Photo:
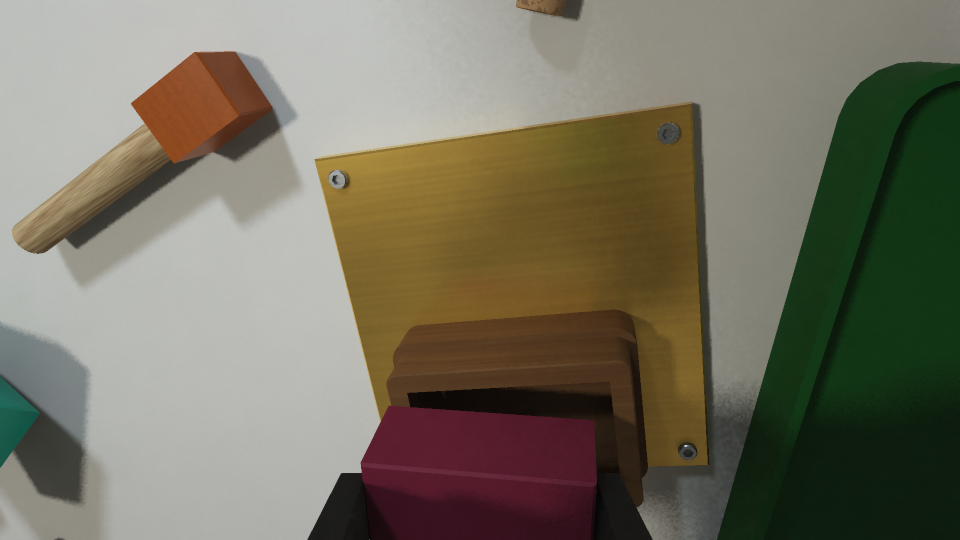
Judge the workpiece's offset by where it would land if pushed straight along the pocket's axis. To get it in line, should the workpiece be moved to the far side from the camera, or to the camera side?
To the camera side, 3.2 mm.
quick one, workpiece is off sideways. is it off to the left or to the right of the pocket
to the left
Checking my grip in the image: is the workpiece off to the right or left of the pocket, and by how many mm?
Left, 4.4 mm
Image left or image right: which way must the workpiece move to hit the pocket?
Image right
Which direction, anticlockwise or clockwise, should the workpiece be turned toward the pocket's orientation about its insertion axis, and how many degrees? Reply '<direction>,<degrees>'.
anticlockwise,8.5
